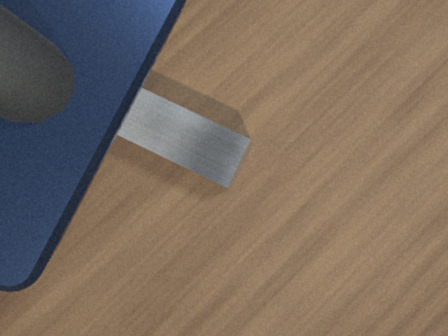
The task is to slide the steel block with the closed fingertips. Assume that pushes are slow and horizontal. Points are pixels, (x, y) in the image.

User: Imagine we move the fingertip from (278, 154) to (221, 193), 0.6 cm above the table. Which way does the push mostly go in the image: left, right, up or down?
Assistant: left

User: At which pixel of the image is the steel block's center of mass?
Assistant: (185, 138)

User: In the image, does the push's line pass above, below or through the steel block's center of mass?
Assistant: Below it

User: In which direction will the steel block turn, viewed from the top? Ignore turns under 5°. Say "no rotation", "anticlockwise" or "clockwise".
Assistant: clockwise
